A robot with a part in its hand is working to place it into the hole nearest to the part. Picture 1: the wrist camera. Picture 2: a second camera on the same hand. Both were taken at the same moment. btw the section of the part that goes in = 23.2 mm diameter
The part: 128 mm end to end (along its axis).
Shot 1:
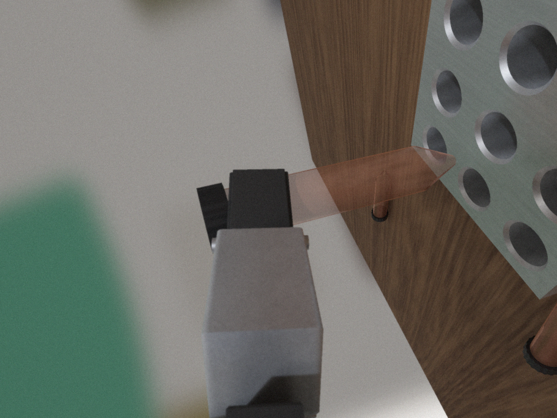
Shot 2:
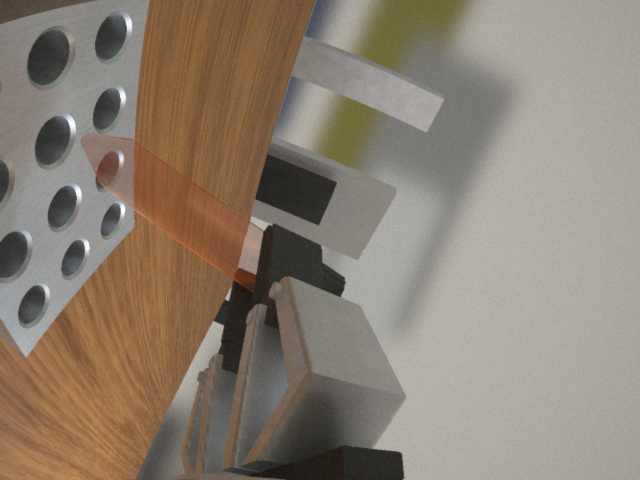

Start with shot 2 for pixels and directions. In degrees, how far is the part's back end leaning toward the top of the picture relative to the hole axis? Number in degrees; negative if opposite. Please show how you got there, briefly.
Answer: Leading end at [85, 138]
50 mm back along its center line: [169, 200]
If it were straight, that would be at [177, 175]
The difference has a component of 26.1 px toward the bottom of the picture
At about 2.52 px/mm, that's 26.1 / 2.52 = 10.4 mm
Its back end leans asin(10.4 / 50) = 12° that way, so its leading end points toward the top of the picture
So: -12
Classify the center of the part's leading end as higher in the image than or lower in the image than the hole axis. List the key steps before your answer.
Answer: Leading end at [85, 138], hole at [56, 141]
Gap along the axis ≈ 20.0 mm
Pushed straight in, it lands at [56, 126]
Its miss has a component of 13.9 px toward the top of the picture
Scale that way ≈ 2.17 px/mm
Offset = 13.9 / 2.17 = 6.4 mm
So: Higher
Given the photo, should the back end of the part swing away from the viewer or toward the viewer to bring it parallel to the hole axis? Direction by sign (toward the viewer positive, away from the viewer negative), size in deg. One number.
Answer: 7
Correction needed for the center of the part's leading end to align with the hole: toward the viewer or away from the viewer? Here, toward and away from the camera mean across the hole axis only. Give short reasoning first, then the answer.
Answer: Shot 2: leading end at [85, 138], hole at [56, 141]
Shot 1: leading end at [451, 160], hole at [494, 137]
Let g be the gap along the axis, d the offset away from shot 2's camera, and s the offset downward in shot 2
s ≈ -6.4 mm
In shot 2 it looks 12.0 mm out along the axis: 0.74 g + 0.67 d + 0.02 s = 12.0
In shot 1 it looks 3.5 mm across the axis (down is positive): -1.0 d + 0.07 s = 3.5
Solving: g = 20.0 mm, d = -3.9 mm
So: Away
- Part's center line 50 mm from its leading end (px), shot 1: [364, 181]
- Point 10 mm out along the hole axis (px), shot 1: [475, 144]
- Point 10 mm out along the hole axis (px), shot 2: [69, 147]
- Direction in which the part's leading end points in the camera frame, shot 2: [-0.81, -0.56, -0.16]
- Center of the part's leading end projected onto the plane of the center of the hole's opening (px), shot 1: [488, 146]
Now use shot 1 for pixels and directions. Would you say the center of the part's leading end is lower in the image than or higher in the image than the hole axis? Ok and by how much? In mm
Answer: Lower, 3.5 mm
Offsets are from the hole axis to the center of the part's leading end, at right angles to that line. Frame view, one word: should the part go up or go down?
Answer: up
